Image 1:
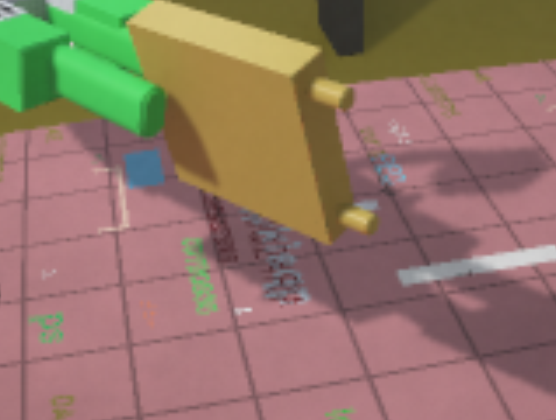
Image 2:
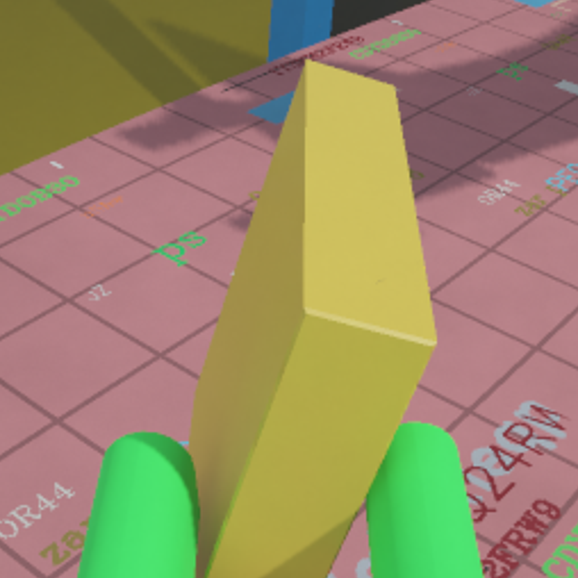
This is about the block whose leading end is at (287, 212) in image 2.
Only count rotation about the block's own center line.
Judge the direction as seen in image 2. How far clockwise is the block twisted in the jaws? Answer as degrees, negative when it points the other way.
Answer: +20
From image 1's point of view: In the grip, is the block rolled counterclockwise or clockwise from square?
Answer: counterclockwise
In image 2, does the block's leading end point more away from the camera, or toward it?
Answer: away
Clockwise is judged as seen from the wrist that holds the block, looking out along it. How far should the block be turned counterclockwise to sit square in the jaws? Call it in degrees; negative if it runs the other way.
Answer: +20
